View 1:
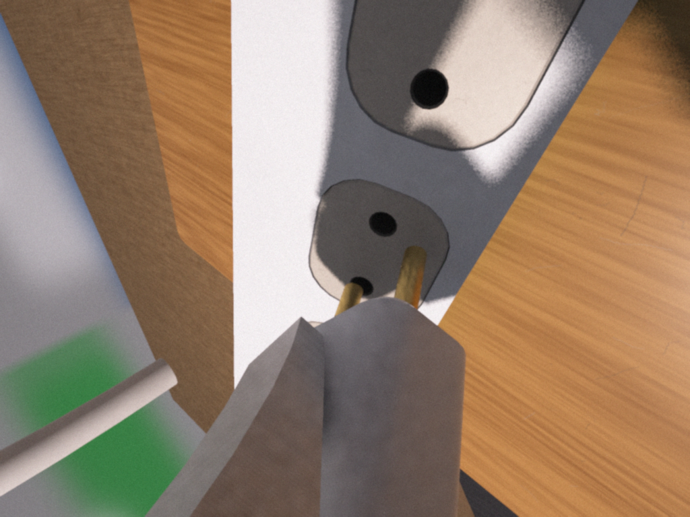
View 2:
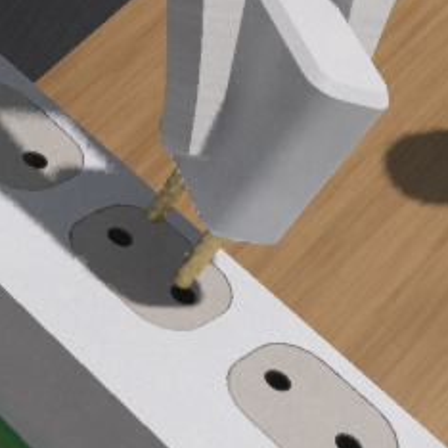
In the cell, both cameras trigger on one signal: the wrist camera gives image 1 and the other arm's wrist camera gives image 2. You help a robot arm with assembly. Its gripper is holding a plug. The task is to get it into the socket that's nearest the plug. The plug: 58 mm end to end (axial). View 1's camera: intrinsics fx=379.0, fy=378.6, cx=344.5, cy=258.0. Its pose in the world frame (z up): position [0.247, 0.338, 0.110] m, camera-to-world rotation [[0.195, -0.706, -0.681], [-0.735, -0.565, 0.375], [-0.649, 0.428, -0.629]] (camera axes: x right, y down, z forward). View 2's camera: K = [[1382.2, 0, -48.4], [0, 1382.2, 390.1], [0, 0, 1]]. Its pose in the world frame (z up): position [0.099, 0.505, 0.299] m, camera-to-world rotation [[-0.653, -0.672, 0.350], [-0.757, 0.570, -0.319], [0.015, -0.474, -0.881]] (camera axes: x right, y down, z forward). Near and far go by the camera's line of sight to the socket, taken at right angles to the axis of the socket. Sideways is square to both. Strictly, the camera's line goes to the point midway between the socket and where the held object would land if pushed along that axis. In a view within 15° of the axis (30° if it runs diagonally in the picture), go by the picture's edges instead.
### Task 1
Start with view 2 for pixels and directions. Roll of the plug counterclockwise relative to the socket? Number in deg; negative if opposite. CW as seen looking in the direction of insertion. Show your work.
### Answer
Across its leading end, its midline runs from (157, 248) to (173, 250)
Matched to the socket, that would run from (160, 251) to (171, 247)
So it's rolled about 29° clockwise
So: -29
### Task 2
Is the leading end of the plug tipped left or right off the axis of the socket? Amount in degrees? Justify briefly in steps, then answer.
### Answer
Leading end at (165, 249)
50 mm back along its center line: (302, 65)
If it were straight, that would be at (267, 58)
The difference has a component of 34.0 px right
At about 5.39 px/mm, that's 34.0 / 5.39 = 6.3 mm
Its rear end leans asin(6.3 / 50) = 7° that way, so its leading end points left
So: 7° left
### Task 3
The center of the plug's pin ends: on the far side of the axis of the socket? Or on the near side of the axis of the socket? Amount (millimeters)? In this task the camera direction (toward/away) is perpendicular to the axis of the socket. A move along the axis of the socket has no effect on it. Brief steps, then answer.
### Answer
View 2: leading end at (165, 249), socket at (151, 265)
View 1: leading end at (382, 271), socket at (371, 257)
Let g be the gap along the axis, d the offset away from view 2's camera, and s the offset to the right in view 2
s ≈ 1.2 mm
In view 2 it looks 4.3 mm out along the axis: 0.78 g + 0.62 d = 4.3
In view 1 it looks 1.4 mm out along the axis: 0.67 g - 0.37 d + 0.64 s = 1.4
Solving: g = 2.8 mm, d = 3.4 mm
So: 3.4 mm to the far side
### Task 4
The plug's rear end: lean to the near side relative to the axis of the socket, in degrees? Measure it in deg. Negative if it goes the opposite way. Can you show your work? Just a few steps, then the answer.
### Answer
Leading end at (165, 249)
50 mm back along its center line: (302, 65)
If it were straight, that would be at (267, 58)
The difference has a component of 11.6 px to the far side
At about 2.72 px/mm, that's 11.6 / 2.72 = 4.3 mm
Its rear end leans asin(4.3 / 50) = 5° that way, so its leading end points to the near side
So: -5
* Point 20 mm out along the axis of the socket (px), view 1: (336, 323)
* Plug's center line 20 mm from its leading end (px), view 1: (360, 352)
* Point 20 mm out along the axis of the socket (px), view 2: (188, 195)
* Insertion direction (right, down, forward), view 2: [-0.27, 0.64, 0.72]
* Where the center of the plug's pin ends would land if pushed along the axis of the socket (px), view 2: (160, 259)
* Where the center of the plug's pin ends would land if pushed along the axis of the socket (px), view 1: (386, 263)
